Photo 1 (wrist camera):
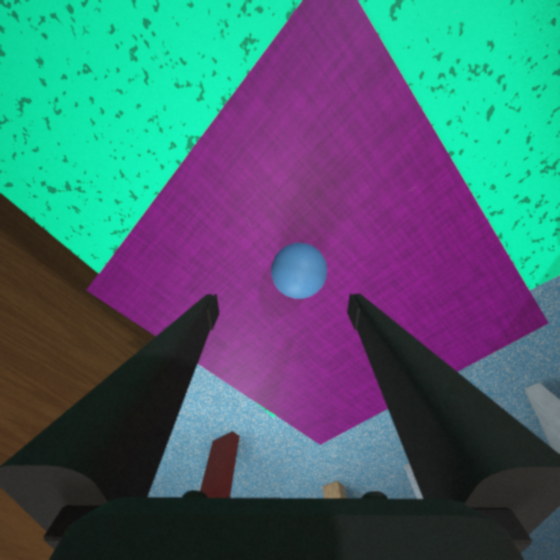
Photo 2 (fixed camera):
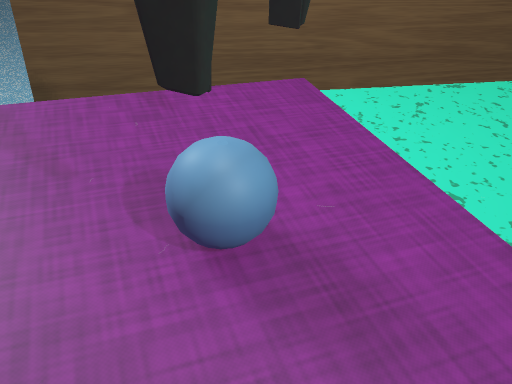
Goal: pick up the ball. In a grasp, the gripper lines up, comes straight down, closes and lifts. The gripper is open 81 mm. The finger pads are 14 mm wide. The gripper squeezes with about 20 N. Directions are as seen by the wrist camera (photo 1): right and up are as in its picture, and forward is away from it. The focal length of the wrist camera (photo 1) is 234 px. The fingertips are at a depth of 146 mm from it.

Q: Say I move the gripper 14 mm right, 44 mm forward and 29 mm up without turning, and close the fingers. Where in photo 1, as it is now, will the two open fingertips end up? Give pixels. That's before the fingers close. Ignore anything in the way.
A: (250, 263) and (349, 262)

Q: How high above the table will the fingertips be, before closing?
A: 27 mm

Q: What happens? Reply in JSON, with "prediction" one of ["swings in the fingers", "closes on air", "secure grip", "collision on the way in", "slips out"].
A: {"prediction": "secure grip"}

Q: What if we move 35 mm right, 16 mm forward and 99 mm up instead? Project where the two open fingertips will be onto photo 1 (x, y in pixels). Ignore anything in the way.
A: (274, 158) and (392, 157)
